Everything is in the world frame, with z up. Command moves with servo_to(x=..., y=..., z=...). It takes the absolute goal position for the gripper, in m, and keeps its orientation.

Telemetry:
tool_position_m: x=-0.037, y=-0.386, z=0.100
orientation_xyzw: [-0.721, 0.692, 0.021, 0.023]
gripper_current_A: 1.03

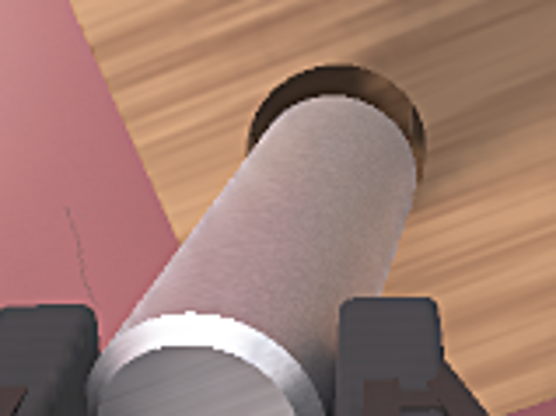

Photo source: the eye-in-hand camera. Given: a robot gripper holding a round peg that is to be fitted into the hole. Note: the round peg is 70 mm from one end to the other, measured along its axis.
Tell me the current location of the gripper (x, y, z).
x=-0.037, y=-0.386, z=0.100
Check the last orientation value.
[-0.721, 0.692, 0.021, 0.023]
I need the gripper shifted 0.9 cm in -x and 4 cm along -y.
servo_to(x=-0.046, y=-0.426, z=0.100)
